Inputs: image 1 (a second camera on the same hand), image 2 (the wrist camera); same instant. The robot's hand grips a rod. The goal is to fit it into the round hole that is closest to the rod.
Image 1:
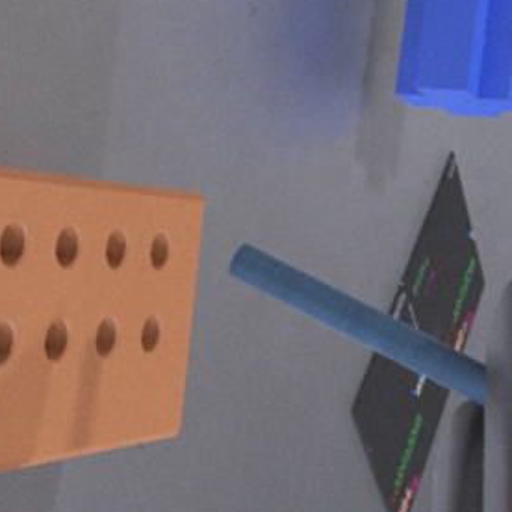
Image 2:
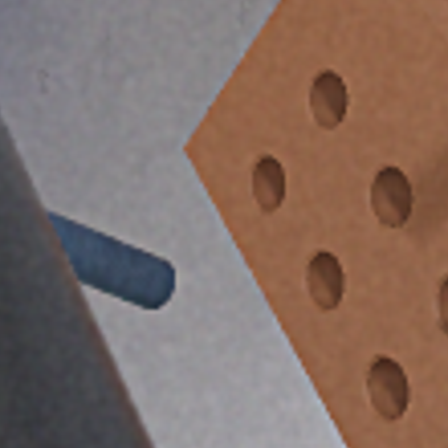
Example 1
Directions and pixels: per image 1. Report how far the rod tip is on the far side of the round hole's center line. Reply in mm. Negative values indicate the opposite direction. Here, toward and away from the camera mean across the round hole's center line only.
0.0
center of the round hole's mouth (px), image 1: [117, 248]
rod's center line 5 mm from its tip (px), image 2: [115, 267]
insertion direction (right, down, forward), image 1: [-0.96, -0.05, 0.27]
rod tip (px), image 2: [154, 283]
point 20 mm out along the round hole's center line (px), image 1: [253, 261]
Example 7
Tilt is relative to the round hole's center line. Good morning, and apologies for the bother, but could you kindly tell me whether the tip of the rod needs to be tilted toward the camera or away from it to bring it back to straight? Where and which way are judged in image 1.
Away
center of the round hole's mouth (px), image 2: [322, 280]
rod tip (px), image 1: [238, 259]
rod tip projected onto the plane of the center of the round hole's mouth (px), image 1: [117, 248]
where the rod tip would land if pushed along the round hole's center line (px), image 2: [321, 281]
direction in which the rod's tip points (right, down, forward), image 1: [-0.89, -0.41, 0.21]
